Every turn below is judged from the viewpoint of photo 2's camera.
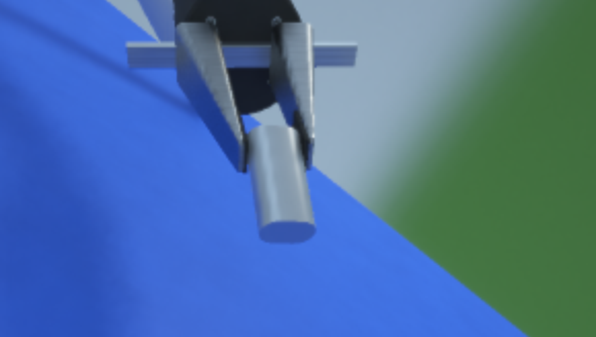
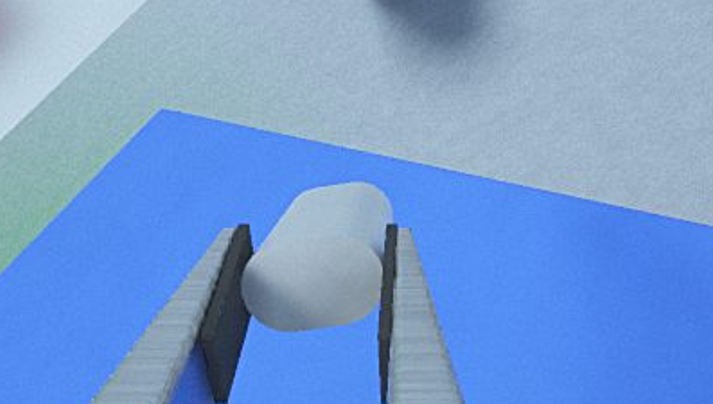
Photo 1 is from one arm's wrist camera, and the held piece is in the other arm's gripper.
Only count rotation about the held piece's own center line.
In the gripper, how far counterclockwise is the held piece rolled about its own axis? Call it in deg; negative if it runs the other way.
+8.6
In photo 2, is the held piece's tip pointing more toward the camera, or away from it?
away
